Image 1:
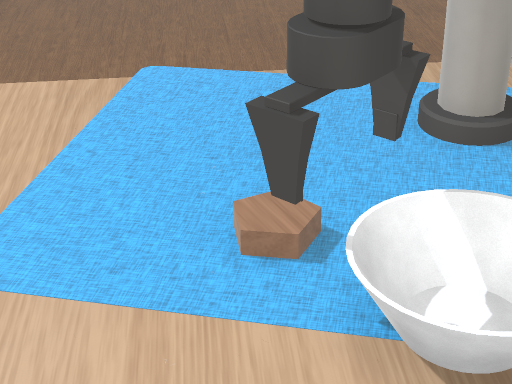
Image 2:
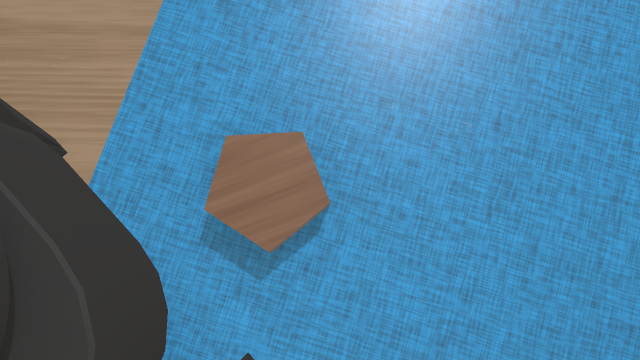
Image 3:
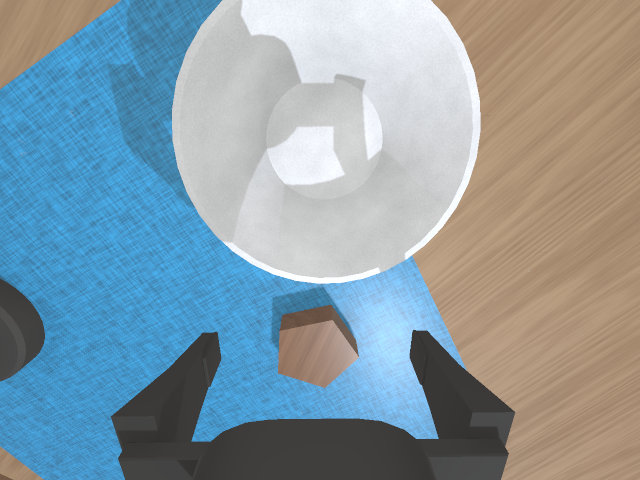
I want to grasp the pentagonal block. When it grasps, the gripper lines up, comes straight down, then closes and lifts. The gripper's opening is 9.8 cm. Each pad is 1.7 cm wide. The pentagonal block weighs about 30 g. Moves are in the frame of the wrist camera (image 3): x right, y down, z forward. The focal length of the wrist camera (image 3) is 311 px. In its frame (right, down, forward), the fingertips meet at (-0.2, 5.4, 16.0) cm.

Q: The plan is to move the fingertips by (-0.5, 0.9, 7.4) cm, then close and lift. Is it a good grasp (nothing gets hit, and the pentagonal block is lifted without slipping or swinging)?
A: Yes.
